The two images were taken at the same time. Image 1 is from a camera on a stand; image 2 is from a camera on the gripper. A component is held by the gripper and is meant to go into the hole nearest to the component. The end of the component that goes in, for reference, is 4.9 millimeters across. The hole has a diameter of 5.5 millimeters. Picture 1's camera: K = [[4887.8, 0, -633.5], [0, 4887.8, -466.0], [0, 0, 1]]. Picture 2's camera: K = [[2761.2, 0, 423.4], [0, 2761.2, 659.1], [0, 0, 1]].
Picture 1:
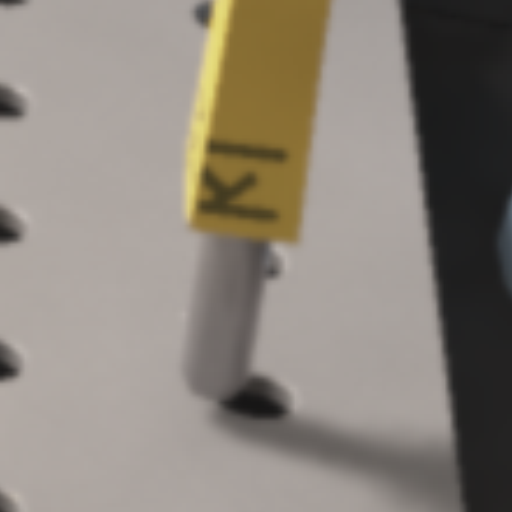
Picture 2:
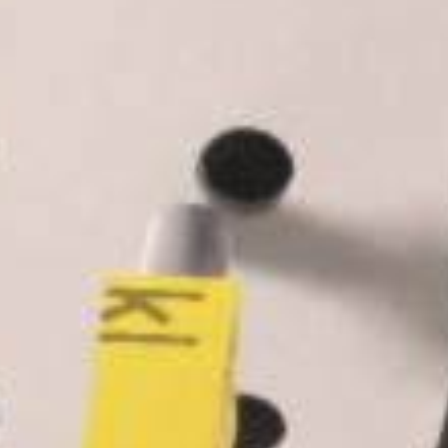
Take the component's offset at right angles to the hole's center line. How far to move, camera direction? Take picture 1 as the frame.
3.1 mm away from the camera.
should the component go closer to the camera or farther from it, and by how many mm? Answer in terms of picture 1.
farther from the camera, 3.1 mm
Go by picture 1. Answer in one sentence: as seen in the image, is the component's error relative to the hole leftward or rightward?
Its error is leftward.
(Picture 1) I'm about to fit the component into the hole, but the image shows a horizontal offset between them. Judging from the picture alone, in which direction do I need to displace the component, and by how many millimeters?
Right, 2.8 mm.
